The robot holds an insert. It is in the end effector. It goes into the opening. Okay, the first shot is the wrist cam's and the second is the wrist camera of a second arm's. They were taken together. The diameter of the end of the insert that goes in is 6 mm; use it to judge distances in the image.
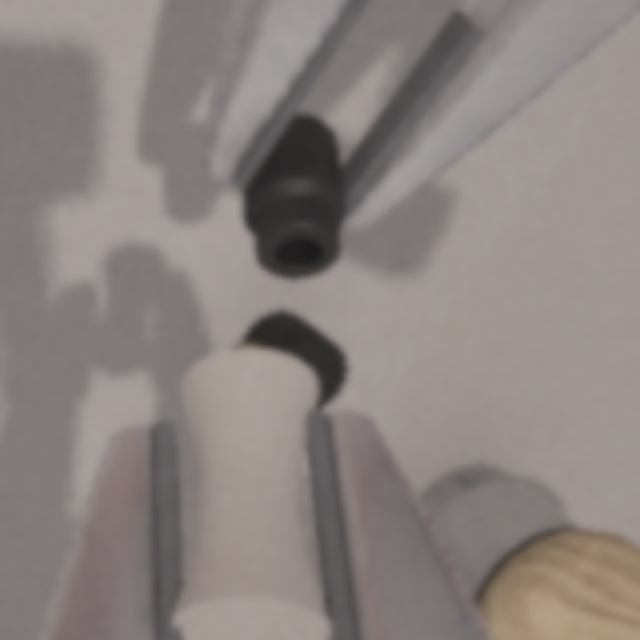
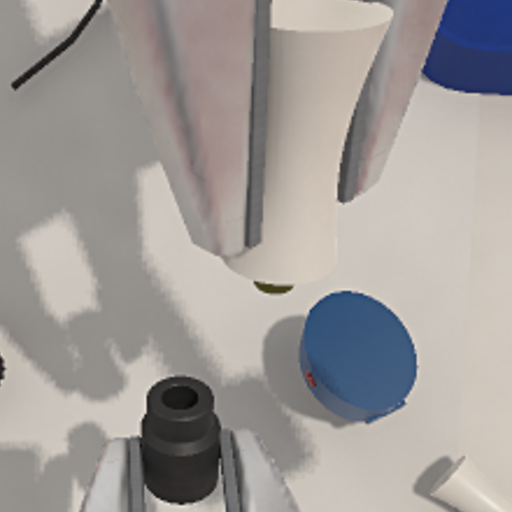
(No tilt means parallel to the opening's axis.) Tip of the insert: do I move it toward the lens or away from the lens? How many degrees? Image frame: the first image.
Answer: Toward the lens, 2°

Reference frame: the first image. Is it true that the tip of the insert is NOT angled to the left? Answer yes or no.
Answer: yes

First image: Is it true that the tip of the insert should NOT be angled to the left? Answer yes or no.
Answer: no

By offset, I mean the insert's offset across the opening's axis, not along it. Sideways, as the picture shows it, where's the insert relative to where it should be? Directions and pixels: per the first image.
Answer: Too far left

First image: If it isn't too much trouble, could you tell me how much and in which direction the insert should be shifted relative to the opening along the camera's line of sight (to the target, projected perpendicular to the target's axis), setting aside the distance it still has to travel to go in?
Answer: 13.2 mm away from the camera

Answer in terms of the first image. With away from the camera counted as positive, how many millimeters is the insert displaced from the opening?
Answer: -13.2 mm
